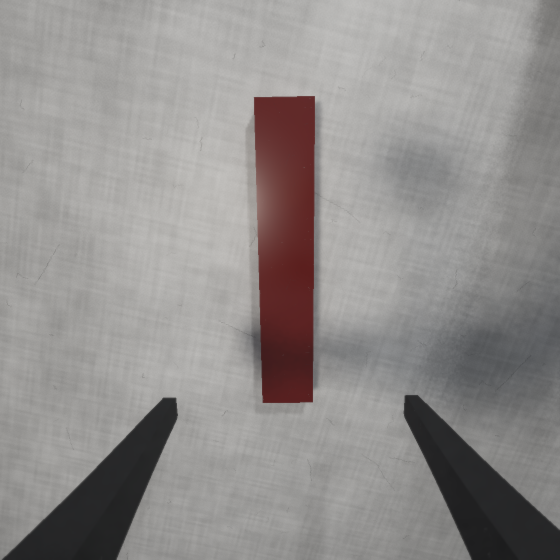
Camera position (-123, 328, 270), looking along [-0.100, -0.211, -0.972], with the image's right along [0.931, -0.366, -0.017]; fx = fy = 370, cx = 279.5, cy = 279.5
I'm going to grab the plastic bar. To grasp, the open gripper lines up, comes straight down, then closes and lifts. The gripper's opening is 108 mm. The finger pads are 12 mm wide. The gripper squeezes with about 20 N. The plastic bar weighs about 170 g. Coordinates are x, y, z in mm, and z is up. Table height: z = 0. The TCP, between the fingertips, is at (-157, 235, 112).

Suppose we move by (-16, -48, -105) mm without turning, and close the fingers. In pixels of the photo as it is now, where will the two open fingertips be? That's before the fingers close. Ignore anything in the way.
(222, 388) and (360, 387)

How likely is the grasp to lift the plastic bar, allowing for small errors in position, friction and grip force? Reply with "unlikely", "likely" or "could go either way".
likely
